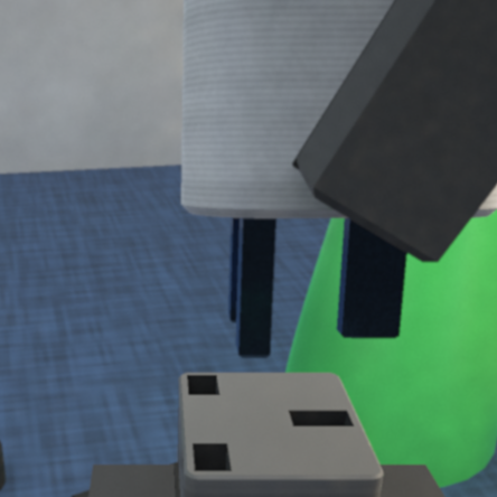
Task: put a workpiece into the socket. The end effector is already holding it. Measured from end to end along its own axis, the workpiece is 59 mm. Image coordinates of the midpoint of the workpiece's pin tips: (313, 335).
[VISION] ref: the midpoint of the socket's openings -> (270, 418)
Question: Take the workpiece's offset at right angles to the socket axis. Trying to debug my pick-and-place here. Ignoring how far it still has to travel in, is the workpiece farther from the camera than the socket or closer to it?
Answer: Farther

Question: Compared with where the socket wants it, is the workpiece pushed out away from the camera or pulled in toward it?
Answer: Pushed out

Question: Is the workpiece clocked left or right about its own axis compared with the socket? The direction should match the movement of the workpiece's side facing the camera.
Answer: left

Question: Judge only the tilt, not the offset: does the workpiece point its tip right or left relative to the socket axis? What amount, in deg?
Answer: 2° right

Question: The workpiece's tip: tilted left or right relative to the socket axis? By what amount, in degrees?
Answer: 2° right

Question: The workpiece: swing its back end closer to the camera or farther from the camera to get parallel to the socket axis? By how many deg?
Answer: 11° closer

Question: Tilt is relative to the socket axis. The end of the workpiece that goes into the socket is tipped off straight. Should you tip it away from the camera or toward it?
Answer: away

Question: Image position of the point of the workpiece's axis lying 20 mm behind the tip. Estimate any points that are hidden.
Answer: (322, 189)

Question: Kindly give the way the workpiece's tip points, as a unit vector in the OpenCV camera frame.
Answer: [0.00, 0.96, 0.30]

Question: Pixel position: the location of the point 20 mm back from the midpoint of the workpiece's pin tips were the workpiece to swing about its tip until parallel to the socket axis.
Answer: (328, 193)
